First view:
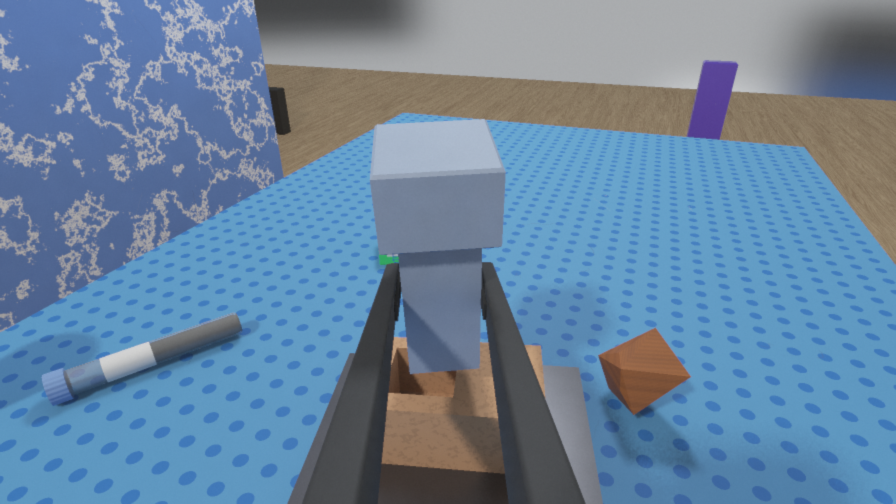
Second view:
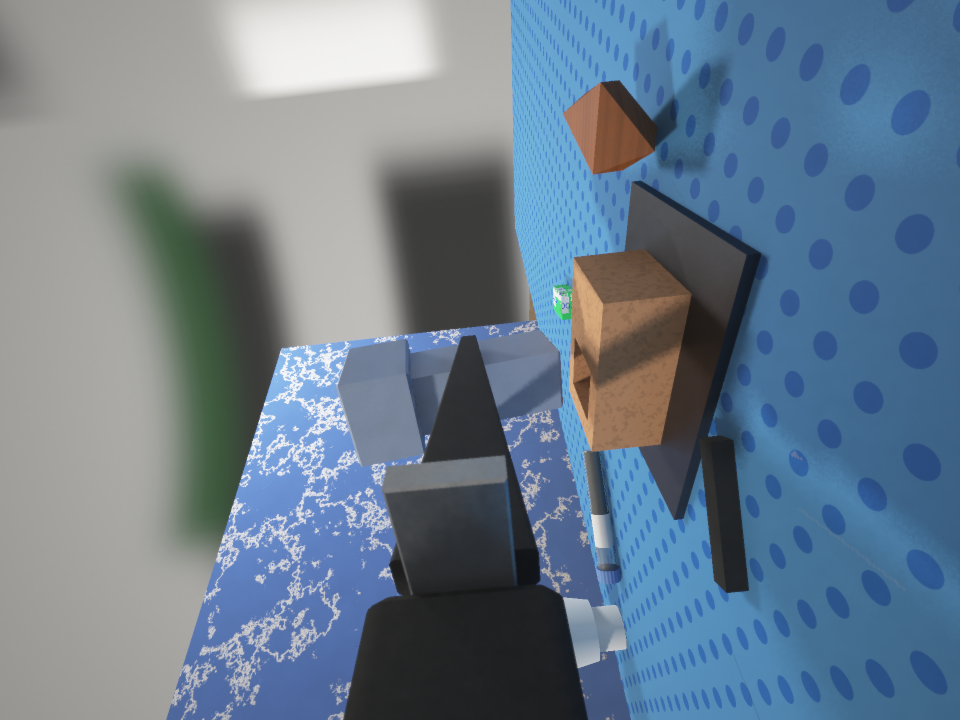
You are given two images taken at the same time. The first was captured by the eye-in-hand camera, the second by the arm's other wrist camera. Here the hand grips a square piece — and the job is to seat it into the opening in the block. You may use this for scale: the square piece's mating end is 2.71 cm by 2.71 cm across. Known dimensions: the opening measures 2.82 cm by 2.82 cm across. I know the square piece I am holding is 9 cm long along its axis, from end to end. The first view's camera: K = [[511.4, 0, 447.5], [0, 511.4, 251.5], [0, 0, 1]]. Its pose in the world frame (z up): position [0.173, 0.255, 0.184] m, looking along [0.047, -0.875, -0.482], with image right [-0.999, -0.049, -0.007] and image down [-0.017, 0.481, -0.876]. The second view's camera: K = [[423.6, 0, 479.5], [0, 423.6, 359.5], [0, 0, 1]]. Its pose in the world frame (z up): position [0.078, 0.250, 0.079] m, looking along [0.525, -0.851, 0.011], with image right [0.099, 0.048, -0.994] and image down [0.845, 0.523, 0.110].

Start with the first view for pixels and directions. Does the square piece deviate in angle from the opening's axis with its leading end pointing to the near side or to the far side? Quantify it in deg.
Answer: 7° to the far side
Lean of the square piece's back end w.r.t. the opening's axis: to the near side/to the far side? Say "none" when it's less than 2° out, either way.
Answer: near side
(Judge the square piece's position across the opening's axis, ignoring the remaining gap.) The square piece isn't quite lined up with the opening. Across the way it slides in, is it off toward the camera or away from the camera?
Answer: toward
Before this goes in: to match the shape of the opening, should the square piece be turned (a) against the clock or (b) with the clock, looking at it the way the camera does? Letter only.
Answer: b
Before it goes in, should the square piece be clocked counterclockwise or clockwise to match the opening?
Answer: clockwise
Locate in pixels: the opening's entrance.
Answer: [423, 370]
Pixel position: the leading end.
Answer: [442, 347]
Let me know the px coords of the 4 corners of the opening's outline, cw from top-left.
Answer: [396, 347], [459, 351], [453, 397], [383, 392]
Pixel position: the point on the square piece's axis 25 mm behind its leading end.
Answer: [440, 302]
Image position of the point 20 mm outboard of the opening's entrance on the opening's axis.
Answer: [421, 333]
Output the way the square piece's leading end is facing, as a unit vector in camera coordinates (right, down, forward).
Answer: [0.02, 0.81, 0.59]
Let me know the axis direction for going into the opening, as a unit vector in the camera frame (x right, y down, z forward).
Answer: [0.01, 0.88, 0.48]
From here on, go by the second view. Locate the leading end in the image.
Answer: [552, 366]
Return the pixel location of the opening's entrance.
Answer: [581, 378]
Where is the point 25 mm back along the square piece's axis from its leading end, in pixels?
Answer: [498, 377]
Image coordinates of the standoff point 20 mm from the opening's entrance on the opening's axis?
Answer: [538, 382]
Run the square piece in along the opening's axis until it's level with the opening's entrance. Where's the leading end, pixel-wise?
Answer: [581, 363]
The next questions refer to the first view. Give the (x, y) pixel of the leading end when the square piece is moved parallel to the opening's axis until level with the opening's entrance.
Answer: [442, 372]
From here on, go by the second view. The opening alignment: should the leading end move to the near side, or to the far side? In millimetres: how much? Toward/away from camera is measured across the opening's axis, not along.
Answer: 5.2 mm to the far side
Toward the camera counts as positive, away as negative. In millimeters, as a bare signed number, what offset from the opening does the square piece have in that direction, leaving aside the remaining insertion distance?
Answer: 5.2
